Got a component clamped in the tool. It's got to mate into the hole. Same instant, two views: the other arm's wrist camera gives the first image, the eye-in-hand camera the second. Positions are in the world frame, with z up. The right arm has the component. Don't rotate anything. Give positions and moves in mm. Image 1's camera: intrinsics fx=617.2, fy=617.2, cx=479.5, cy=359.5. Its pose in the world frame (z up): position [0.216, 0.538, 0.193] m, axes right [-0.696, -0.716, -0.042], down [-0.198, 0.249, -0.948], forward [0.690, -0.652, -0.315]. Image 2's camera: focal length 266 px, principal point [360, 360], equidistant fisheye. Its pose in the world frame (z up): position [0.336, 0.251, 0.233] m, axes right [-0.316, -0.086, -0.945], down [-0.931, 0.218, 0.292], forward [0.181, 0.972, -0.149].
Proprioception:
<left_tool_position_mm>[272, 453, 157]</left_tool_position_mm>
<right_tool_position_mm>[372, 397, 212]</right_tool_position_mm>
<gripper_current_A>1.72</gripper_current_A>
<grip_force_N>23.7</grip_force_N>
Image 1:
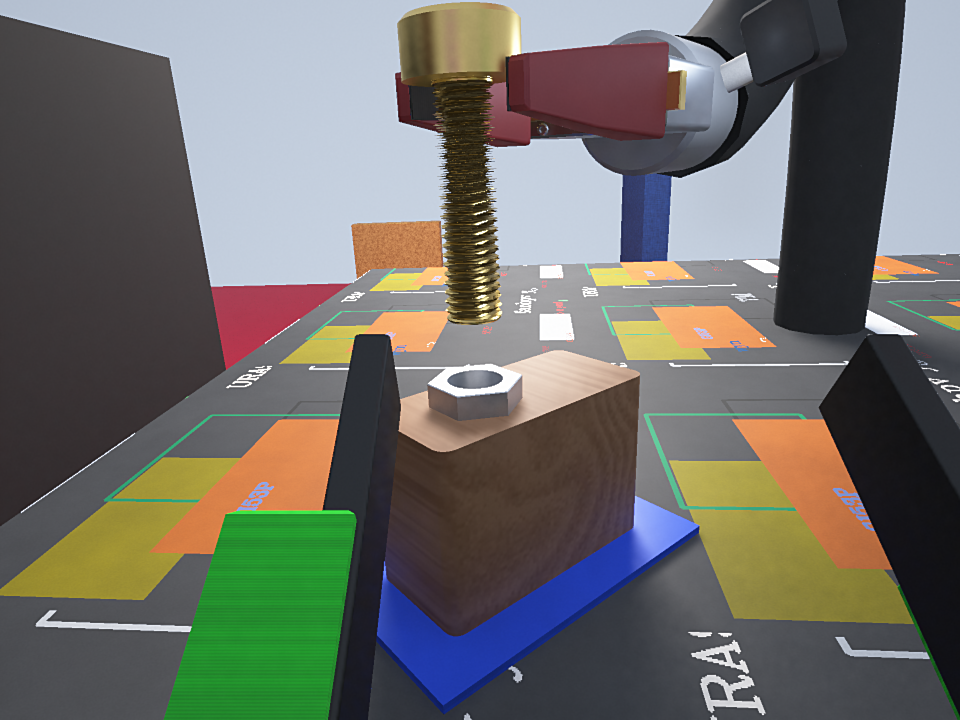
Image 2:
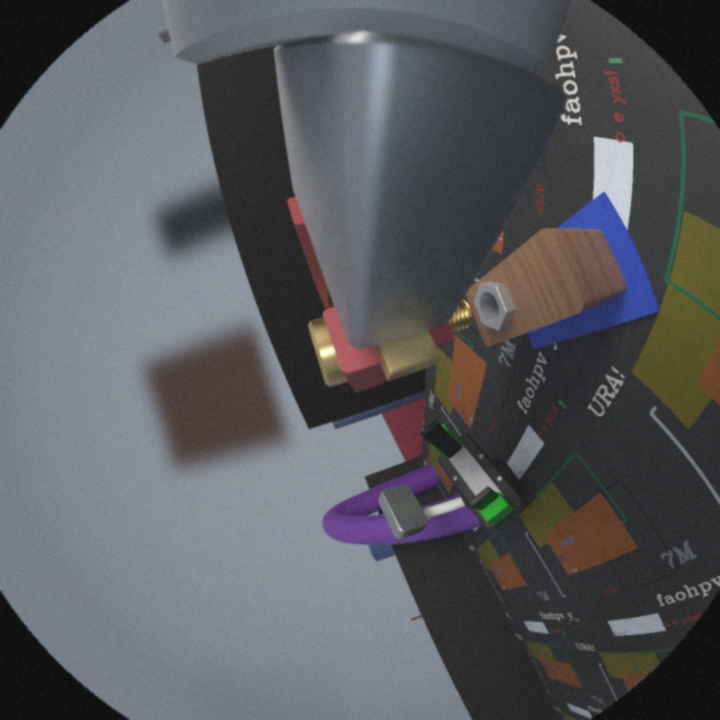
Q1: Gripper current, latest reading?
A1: 1.72 A
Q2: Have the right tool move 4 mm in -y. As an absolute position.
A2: [372, 393, 212]
